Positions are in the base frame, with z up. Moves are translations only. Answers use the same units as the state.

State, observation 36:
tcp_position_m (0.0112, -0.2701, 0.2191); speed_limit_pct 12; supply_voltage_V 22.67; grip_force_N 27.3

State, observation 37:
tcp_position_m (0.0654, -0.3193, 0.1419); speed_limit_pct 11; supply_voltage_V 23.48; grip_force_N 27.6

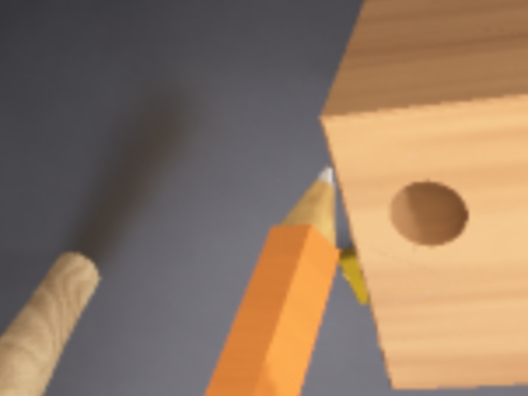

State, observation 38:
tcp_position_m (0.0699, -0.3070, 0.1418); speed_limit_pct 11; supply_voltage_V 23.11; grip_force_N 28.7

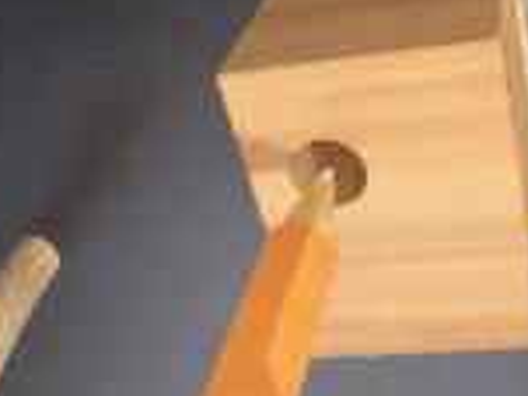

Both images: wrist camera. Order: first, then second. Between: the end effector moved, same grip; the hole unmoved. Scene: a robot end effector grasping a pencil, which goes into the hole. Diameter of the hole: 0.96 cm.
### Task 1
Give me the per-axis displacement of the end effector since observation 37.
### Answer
(0.0045, 0.0123, -0.0001)
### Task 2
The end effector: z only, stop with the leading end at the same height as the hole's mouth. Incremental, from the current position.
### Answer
(0.0000, 0.0000, -0.0011)
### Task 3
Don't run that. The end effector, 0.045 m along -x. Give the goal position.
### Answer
(0.0249, -0.3070, 0.1418)
